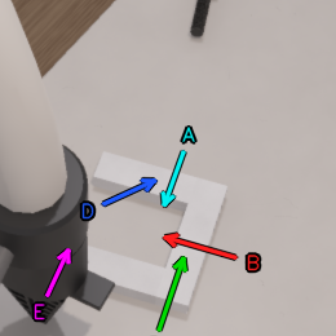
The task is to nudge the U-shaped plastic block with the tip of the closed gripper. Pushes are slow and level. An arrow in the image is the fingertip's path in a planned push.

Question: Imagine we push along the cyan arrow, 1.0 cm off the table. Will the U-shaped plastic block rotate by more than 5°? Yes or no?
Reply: No
